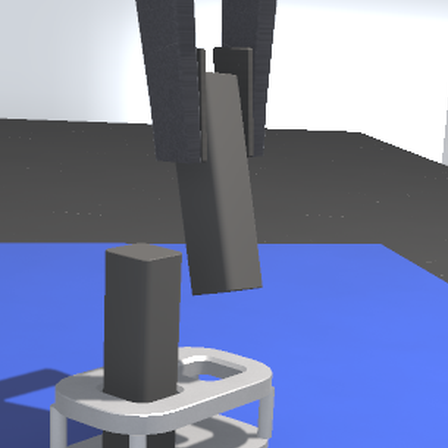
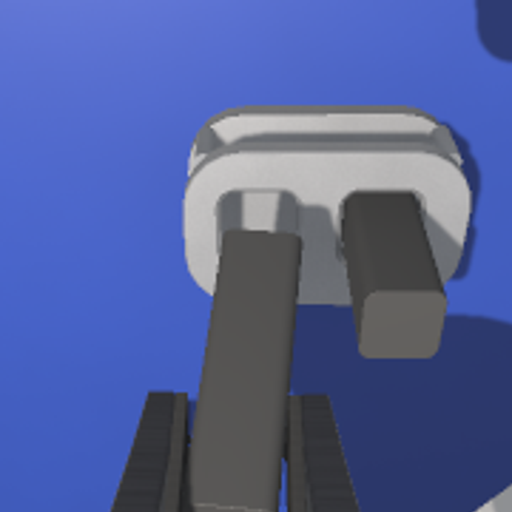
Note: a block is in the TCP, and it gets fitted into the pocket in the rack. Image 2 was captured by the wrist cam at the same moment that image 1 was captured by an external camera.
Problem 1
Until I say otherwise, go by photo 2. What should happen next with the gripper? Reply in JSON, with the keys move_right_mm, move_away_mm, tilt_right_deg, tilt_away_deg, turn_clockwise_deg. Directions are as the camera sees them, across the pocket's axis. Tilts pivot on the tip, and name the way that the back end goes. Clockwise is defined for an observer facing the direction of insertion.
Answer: {"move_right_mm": -0.7, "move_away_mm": 7.9, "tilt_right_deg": 6, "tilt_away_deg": -17, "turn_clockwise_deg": -1}
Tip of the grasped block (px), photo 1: (227, 291)
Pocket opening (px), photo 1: (206, 367)
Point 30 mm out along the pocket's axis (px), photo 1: (210, 280)
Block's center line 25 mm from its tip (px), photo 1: (217, 213)
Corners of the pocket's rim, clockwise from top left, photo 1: (163, 367), (202, 355), (248, 368), (209, 381)
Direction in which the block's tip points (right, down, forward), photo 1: [0.11, 0.99, 0.09]
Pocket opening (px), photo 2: (258, 229)
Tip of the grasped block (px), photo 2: (261, 257)
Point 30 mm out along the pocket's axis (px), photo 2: (259, 292)
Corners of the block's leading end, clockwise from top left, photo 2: (222, 226), (303, 232), (298, 286), (223, 280)
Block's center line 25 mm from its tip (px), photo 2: (251, 345)
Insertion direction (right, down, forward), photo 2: [0.03, -0.67, 0.74]
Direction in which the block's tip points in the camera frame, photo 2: [0.11, -0.86, 0.50]
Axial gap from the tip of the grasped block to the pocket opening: 27.8 mm
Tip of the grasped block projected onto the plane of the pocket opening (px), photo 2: (261, 201)
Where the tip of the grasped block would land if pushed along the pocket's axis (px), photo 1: (223, 373)
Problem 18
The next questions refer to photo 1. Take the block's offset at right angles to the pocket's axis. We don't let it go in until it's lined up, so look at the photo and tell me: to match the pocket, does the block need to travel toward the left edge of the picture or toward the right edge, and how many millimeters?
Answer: Toward the left edge, 5.8 mm
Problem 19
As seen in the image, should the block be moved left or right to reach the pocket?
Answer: Left
